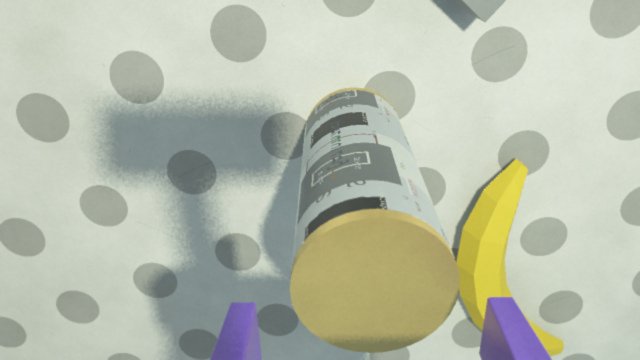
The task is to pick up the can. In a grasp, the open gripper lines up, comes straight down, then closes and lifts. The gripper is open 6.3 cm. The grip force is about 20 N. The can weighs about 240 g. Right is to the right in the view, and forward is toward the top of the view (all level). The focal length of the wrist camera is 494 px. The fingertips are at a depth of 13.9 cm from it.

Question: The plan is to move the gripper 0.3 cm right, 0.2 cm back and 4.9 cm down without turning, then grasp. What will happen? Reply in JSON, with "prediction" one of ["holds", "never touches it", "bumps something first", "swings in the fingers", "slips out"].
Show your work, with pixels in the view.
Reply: Open fingertips: (282, 240) and (451, 236)
Their height above the table: 10.2 cm
Way in: clear.
The fingers overlap it by 3.2 cm from their tips.
Width at the pads: 5.2 cm
Once gripped, the pads press on it head-on.
Weight: about 240 g
Center of mass: (360, 190), 0.2 cm horizontally from the middle of where it's gripped
The pads can hold that.
Answer: {"prediction": "holds"}

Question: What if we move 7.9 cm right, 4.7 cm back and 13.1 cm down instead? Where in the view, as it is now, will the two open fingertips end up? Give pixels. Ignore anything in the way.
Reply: (431, 227) and (544, 224)
